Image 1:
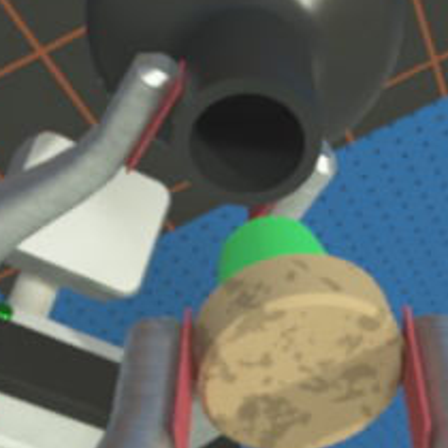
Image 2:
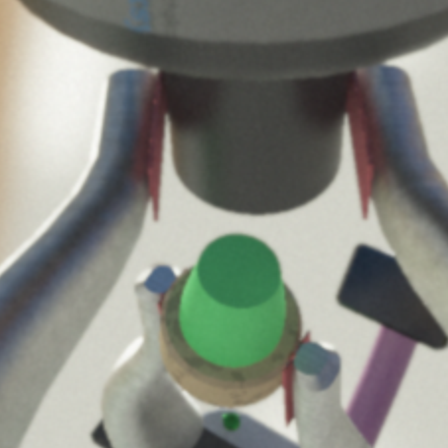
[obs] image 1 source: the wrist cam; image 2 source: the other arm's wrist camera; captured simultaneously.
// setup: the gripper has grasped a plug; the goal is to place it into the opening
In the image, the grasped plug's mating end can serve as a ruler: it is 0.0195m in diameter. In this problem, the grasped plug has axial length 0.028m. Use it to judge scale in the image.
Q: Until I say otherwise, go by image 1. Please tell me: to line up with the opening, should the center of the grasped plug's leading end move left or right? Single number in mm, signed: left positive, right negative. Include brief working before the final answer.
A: Leading end at [268, 258], opening at [247, 145]
Gap along the axis ≈ 30.5 mm
Pushed straight in, it lands at [263, 149]
Its miss has a component of 16.3 px right
Scale that way ≈ 5.73 px/mm
Offset = 16.3 / 5.73 = 2.8 mm
=> 2.8

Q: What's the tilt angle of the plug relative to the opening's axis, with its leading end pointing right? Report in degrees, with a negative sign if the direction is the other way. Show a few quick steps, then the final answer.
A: Leading end at [268, 258]
20 mm back along its center line: [293, 344]
If it were straight, that would be at [272, 350]
The difference has a component of 20.9 px right
At about 7.46 px/mm, that's 20.9 / 7.46 = 2.8 mm
Its rear end leans asin(2.8 / 20) = 8° that way, so its leading end points left
=> -8

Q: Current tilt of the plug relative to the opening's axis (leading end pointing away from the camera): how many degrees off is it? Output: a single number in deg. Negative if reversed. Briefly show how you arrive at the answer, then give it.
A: Leading end at [268, 258]
20 mm back along its center line: [293, 344]
If it were straight, that would be at [272, 350]
The difference has a component of 5.1 px closer to the camera
At about 5.39 px/mm, that's 5.1 / 5.39 = 0.9 mm
Its rear end leans asin(0.9 / 20) = 3° that way, so its leading end points farther from the camera
=> 3
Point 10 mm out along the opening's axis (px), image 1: [247, 177]
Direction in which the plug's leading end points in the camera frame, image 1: [-0.16, -0.60, 0.79]
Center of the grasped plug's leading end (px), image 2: [239, 269]
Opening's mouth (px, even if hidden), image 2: [256, 150]
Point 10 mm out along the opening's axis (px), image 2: [256, 194]
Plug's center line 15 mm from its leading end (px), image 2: [232, 310]
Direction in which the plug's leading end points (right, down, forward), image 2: [0.05, -0.70, -0.71]
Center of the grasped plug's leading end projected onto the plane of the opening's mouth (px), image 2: [236, 147]
